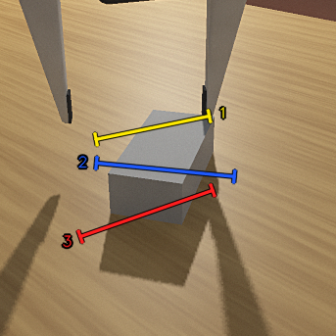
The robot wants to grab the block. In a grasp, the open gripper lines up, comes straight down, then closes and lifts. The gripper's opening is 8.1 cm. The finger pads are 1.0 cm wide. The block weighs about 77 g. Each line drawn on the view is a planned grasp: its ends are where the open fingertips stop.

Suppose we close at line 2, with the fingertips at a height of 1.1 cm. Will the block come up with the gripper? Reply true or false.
true
